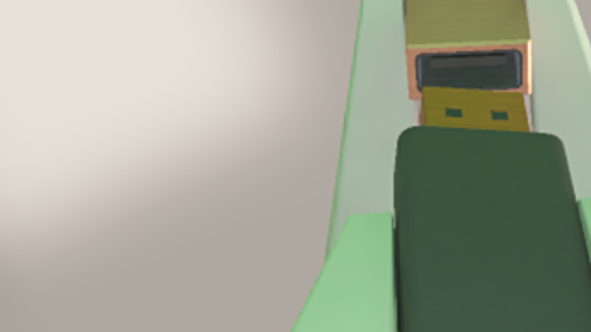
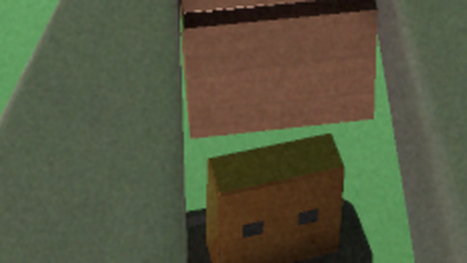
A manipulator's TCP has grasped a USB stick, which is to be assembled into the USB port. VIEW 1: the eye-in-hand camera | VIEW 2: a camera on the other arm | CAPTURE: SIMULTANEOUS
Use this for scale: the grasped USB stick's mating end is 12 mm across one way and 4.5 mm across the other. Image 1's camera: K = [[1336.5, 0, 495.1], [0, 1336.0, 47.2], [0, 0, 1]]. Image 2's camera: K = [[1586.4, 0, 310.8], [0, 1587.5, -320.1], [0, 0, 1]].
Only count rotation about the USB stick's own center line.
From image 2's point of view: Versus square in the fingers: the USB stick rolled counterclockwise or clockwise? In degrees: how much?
9 degrees counterclockwise

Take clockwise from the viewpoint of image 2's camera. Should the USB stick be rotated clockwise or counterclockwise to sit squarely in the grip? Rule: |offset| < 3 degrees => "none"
Clockwise

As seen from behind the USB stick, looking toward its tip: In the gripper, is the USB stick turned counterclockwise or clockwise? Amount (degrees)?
9 degrees clockwise
